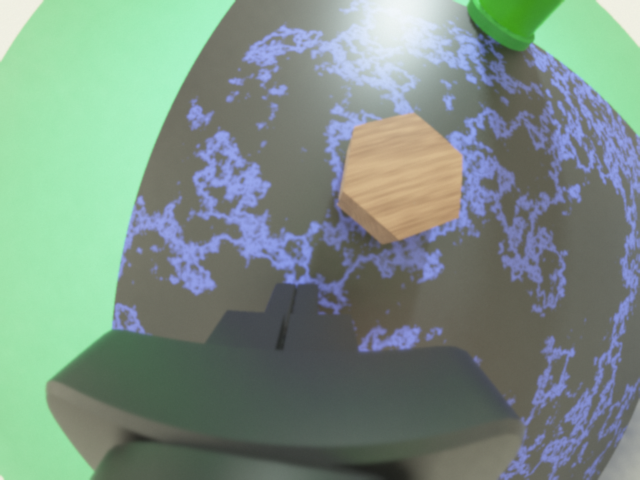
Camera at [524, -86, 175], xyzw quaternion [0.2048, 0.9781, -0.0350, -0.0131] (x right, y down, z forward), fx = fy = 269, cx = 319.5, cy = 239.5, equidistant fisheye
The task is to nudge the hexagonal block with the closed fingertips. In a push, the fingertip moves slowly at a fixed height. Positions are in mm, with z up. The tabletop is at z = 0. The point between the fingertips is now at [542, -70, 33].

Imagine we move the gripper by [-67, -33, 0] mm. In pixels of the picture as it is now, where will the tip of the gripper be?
[385, 197]

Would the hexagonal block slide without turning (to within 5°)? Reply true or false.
true
